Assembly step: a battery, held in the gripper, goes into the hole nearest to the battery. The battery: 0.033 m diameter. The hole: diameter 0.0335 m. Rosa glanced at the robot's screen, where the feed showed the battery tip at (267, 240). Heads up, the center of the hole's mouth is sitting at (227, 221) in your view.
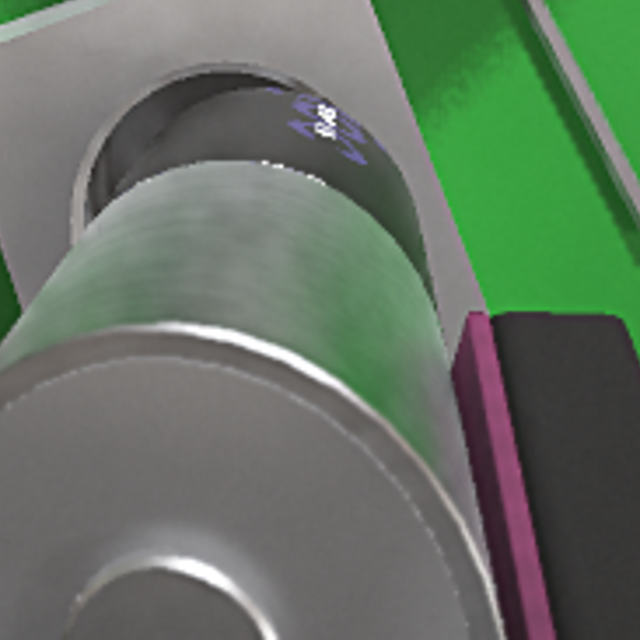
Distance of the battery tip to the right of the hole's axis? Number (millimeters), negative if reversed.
4
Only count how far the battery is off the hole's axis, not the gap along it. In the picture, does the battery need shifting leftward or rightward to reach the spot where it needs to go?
It needs shifting leftward.
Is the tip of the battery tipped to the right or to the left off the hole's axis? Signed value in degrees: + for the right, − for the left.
7
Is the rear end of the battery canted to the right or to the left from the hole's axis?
left
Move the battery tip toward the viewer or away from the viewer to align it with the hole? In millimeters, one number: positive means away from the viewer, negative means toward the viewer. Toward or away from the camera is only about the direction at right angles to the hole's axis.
0
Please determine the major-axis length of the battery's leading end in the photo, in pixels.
316 px
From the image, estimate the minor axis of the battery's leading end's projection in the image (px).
294 px
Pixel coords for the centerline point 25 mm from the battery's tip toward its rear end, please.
(244, 344)
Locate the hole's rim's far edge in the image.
(238, 372)
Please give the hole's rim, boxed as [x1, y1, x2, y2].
[82, 73, 373, 372]
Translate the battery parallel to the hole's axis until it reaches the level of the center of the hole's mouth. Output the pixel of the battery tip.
(265, 223)
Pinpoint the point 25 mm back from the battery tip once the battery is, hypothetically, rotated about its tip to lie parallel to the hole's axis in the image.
(281, 344)
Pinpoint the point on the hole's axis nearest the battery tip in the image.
(227, 239)
